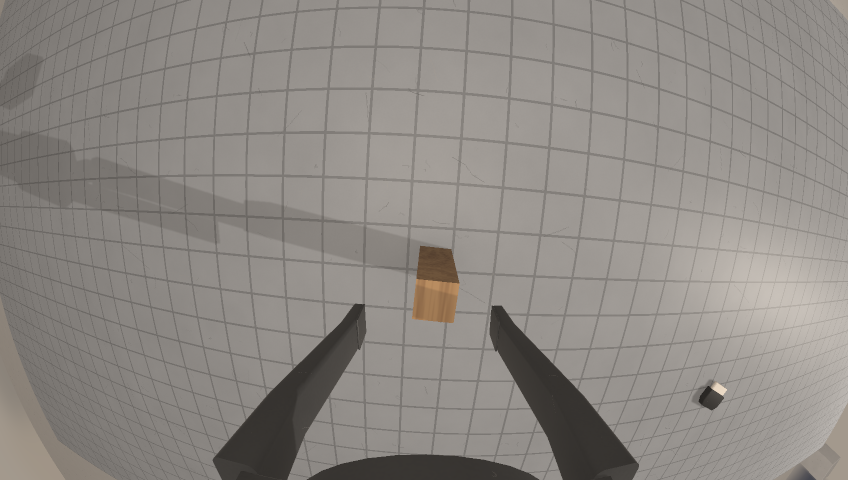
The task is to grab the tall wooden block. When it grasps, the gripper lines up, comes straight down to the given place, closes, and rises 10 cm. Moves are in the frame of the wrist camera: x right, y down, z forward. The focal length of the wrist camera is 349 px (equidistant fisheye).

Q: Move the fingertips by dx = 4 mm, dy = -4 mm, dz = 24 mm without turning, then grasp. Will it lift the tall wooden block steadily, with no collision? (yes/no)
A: yes

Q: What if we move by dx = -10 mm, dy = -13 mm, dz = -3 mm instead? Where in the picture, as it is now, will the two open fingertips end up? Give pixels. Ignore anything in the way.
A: (344, 293) and (471, 295)

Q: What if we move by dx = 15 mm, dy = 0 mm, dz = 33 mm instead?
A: (401, 306) and (505, 306)

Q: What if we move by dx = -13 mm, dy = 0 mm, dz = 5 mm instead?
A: (342, 315) and (463, 318)

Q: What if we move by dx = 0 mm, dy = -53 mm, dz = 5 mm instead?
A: (366, 211) and (489, 212)
